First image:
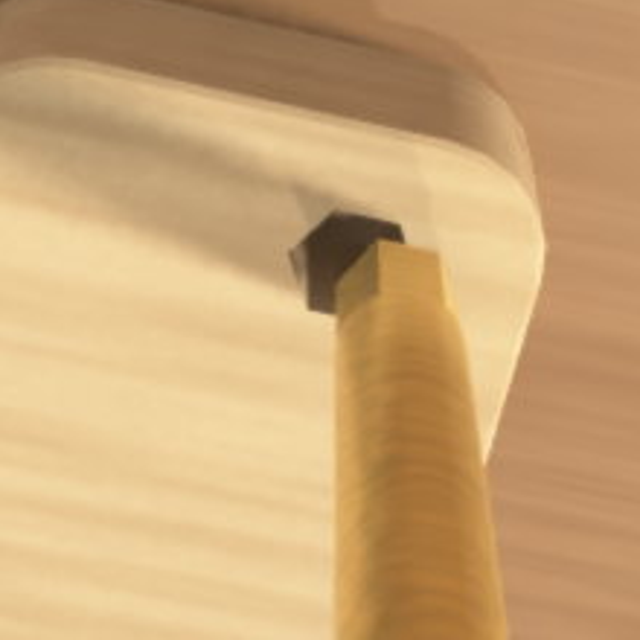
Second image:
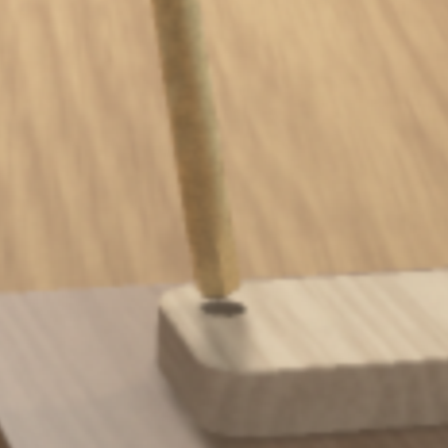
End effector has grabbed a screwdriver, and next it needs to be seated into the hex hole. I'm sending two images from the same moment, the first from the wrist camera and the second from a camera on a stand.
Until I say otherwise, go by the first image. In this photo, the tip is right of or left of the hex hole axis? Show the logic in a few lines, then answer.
Tip at (396, 294), hex hole at (353, 267)
Gap along the axis ≈ 2.2 mm
Pushed straight in, it lands at (395, 275)
Its miss has a component of 42.1 px right
Scale that way ≈ 15.21 px/mm
Offset = 42.1 / 15.21 = 2.8 mm
Answer: Right
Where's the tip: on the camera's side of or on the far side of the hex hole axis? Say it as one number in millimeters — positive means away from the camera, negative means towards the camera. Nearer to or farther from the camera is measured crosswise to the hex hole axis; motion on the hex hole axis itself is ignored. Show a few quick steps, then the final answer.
The first image: tip at (396, 294), hex hole at (353, 267)
The second image: tip at (218, 290), hex hole at (223, 308)
Let g be the gap along the axis, d the offset away from the first image's camera, and s the offset to the right in the first image
s ≈ 2.8 mm
In the first image it looks 1.7 mm out along the axis: 0.52 g + 0.85 d - 0.01 s = 1.7
In the second image it looks 3.1 mm out along the axis: 0.94 g + 0.18 d + 0.29 s = 3.1
Solving: g = 2.3 mm, d = 0.6 mm
Answer: 0.6
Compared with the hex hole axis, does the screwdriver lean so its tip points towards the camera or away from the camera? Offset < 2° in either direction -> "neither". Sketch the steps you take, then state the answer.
If it were straight, the screwdriver would be seen about 32° from end-on
It's seen about 21° from end-on
Its back end leans 32 - 21 = 11° towards the camera, so its tip points away from the camera
Answer: Away
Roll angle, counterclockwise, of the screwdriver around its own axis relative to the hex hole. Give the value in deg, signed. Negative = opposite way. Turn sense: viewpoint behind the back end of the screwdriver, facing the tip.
2
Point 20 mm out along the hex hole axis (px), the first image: (358, 456)
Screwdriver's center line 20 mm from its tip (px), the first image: (405, 426)
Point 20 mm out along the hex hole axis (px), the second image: (227, 196)
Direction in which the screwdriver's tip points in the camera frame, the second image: [0.14, 0.95, 0.28]
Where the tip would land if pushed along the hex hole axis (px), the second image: (218, 302)
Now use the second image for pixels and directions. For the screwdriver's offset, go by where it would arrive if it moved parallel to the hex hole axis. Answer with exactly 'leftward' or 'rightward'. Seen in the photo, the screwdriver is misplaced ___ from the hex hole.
leftward
